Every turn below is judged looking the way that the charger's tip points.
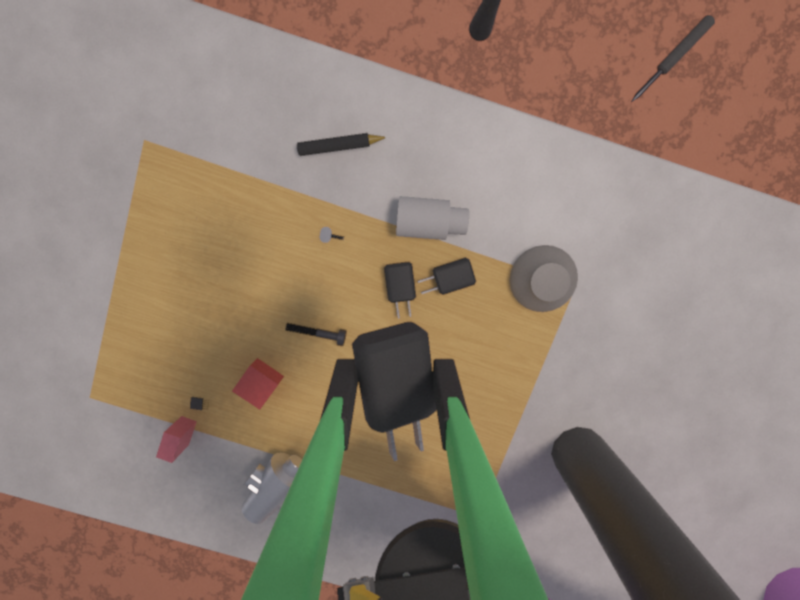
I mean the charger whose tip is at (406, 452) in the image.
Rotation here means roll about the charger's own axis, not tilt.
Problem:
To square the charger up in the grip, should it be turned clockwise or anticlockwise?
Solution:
clockwise
